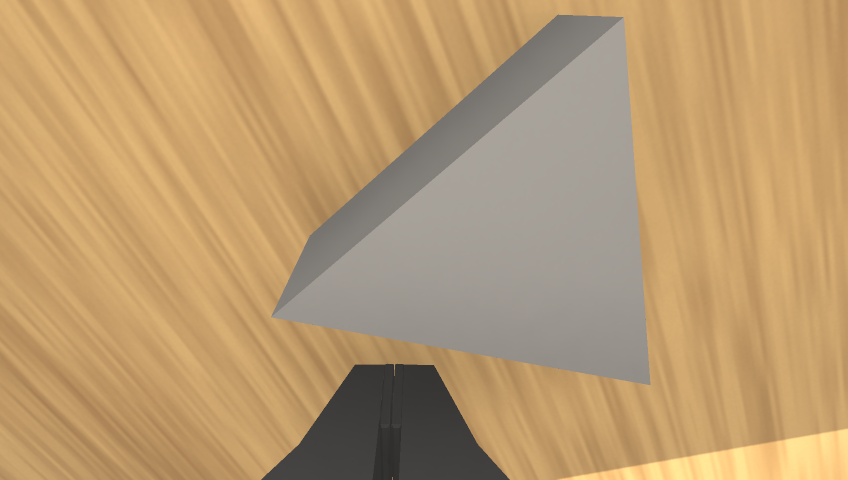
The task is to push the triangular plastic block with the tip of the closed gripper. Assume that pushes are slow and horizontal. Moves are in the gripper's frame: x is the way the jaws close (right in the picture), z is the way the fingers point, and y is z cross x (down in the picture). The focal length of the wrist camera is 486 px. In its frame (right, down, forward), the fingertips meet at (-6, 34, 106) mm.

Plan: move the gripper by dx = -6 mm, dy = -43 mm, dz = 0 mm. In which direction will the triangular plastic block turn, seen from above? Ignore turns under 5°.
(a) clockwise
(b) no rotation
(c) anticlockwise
a
